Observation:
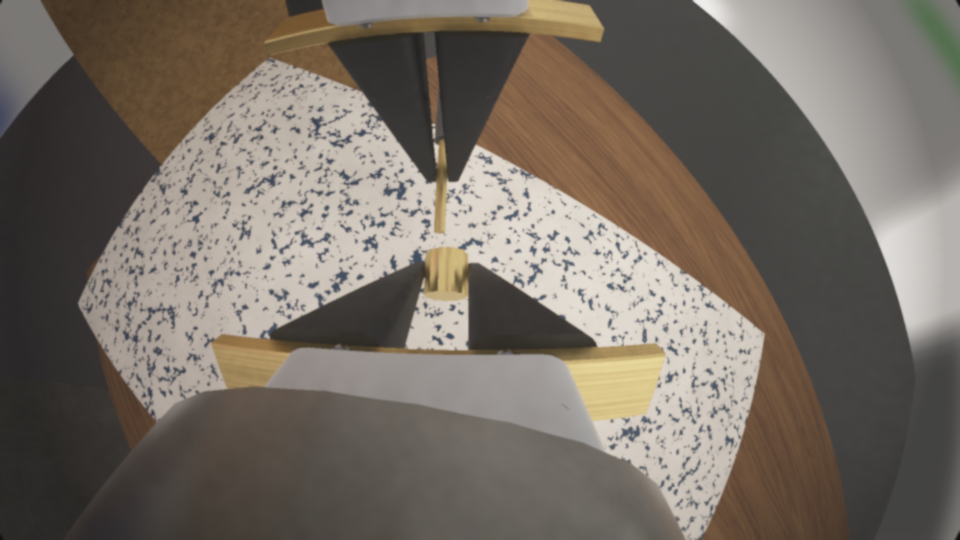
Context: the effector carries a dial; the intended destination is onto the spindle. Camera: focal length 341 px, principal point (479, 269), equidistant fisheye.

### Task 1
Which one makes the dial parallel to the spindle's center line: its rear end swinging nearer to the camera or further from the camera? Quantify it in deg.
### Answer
further, 7 degrees
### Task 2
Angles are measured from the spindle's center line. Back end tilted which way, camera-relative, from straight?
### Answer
Toward the camera.
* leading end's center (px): (447, 254)
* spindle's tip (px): (439, 232)
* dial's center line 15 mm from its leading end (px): (445, 286)
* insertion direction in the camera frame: [0.01, -0.98, 0.20]
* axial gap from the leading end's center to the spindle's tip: 10.5 mm
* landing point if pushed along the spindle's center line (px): (447, 232)
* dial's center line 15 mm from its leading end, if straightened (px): (446, 287)
